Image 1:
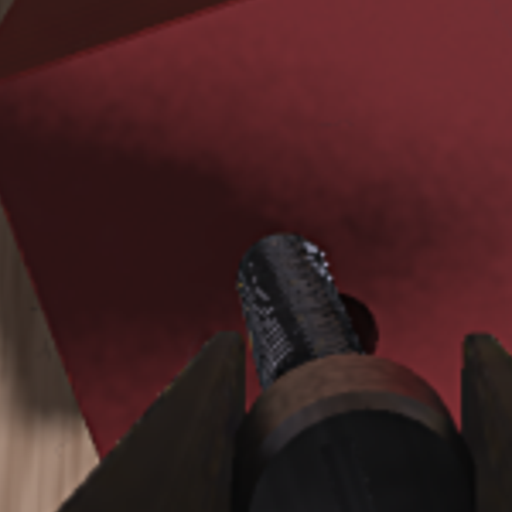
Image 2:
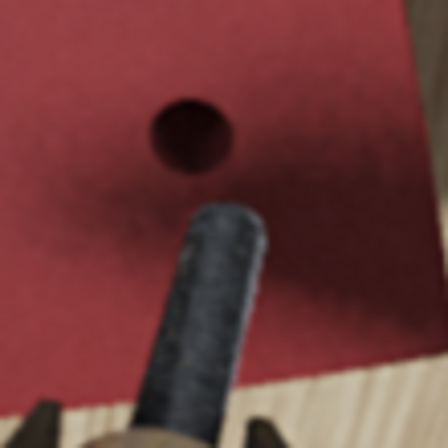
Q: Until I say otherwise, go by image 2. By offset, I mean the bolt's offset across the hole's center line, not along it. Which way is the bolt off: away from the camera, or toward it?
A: away
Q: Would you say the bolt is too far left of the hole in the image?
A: No
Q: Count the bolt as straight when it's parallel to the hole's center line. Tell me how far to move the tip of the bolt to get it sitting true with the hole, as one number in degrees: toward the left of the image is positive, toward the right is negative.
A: 5°
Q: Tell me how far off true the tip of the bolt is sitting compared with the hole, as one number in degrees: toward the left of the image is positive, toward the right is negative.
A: -5°
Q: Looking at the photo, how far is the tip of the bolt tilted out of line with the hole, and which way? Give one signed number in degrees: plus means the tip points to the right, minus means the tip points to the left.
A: 5°
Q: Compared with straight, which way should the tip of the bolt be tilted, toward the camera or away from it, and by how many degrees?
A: Away from the camera, 4°
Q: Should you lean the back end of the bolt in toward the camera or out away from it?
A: toward
